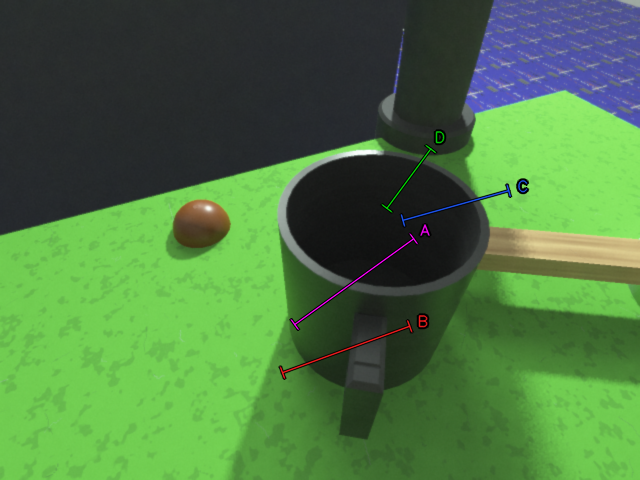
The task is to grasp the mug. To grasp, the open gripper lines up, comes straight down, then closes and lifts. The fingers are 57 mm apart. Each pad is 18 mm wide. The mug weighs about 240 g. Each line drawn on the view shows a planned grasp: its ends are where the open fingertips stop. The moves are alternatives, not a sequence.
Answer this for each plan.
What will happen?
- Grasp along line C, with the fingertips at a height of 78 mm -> It's held firmly, and lifts cleanly.
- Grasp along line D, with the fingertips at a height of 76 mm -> It's held firmly, and lifts cleanly.
